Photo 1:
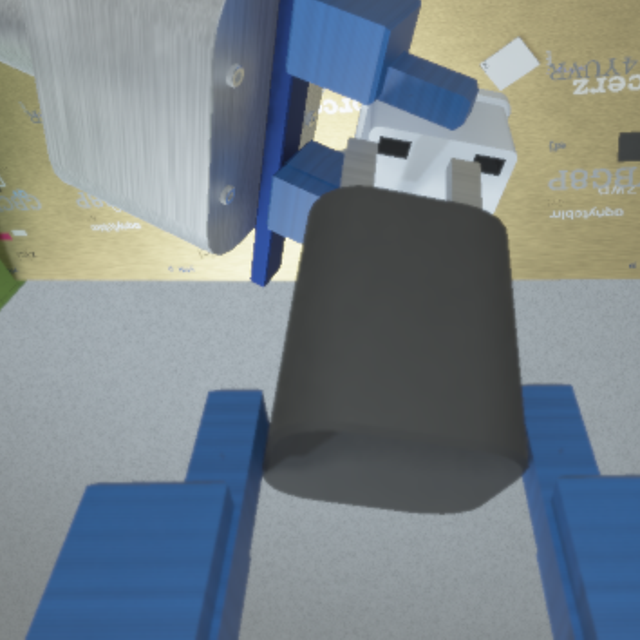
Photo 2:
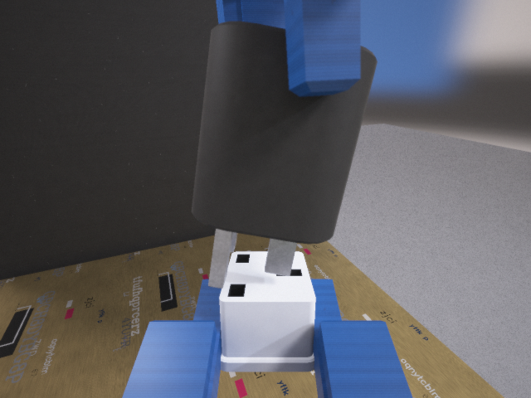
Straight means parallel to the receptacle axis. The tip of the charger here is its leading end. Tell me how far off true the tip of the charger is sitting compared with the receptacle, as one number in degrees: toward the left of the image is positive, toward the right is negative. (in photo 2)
10°
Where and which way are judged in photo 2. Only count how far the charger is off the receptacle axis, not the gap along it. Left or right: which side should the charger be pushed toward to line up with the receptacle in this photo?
right
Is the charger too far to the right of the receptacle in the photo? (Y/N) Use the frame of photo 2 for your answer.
N
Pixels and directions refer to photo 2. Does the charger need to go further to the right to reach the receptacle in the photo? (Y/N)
Y
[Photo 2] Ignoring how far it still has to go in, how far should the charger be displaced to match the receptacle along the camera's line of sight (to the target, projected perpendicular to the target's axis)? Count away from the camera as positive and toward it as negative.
+8 mm
